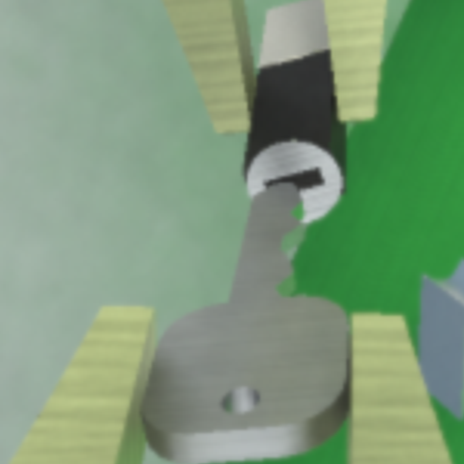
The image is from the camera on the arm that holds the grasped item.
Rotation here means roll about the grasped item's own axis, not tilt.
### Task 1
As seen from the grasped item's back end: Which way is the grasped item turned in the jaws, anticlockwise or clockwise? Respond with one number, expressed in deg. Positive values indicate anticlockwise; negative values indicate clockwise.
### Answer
9
